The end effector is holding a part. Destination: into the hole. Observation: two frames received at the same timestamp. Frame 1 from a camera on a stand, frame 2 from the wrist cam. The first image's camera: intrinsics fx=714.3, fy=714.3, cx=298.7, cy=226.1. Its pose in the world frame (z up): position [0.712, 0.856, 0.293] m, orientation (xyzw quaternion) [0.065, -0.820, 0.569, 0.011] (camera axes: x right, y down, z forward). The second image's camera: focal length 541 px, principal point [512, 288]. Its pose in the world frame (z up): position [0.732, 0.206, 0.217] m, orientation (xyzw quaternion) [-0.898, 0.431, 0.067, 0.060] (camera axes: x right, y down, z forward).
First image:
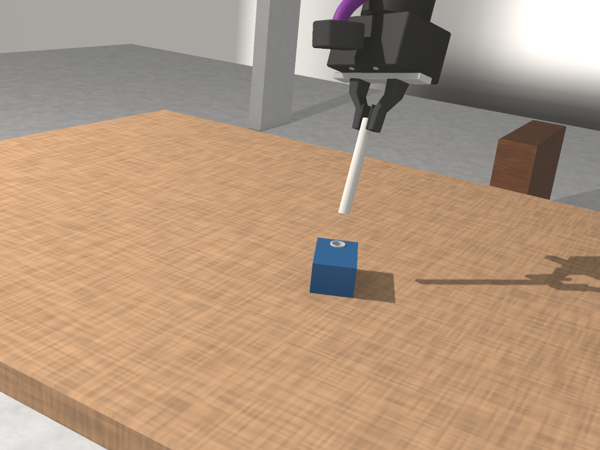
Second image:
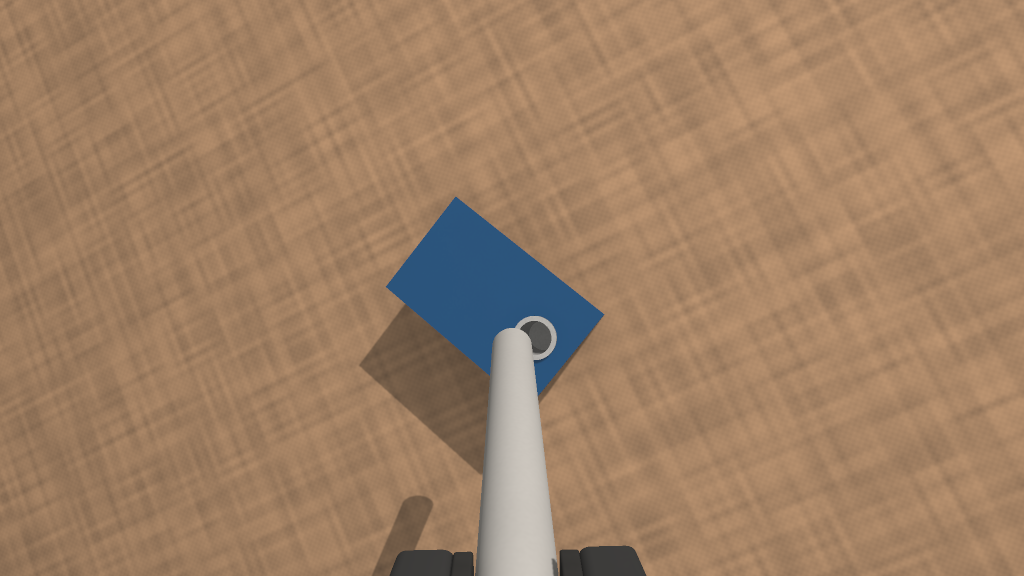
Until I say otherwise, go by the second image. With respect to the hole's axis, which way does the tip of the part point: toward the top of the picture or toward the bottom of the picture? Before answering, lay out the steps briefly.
Tip at [512, 346]
50 mm back along its center line: [514, 447]
If it were straight, that would be at [464, 362]
The difference has a component of 87.2 px toward the bottom of the picture
At about 5.56 px/mm, that's 87.2 / 5.56 = 15.7 mm
Its back end leans asin(15.7 / 50) = 18° that way, so its tip points toward the top of the picture
=> Up
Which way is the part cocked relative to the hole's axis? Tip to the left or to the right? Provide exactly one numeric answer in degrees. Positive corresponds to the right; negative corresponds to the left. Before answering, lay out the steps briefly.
Tip at [512, 346]
50 mm back along its center line: [514, 447]
If it were straight, that would be at [464, 362]
The difference has a component of 46.0 px to the right
At about 5.38 px/mm, that's 46.0 / 5.38 = 8.6 mm
Its back end leans asin(8.6 / 50) = 10° that way, so its tip points to the left
=> -10
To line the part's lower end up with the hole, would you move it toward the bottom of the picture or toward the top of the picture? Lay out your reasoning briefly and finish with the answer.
Tip at [512, 346], hole at [534, 337]
Gap along the axis ≈ 30.8 mm
Pushed straight in, it lands at [528, 341]
Its miss has a component of 3.5 px toward the bottom of the picture
Scale that way ≈ 3.06 px/mm
Offset = 3.5 / 3.06 = 1.1 mm
=> Up
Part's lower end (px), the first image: [343, 213]
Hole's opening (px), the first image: [337, 243]
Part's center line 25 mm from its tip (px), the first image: [350, 188]
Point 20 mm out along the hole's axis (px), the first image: [340, 224]
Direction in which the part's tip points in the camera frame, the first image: [-0.25, 0.97, 0.03]
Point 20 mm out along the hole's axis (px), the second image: [525, 340]
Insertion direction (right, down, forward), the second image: [0.17, 0.05, 0.98]
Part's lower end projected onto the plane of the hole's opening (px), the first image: [340, 244]
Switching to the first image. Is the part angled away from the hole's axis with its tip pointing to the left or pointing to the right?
Left
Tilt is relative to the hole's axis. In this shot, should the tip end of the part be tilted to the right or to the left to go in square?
It should be tilted to the right.
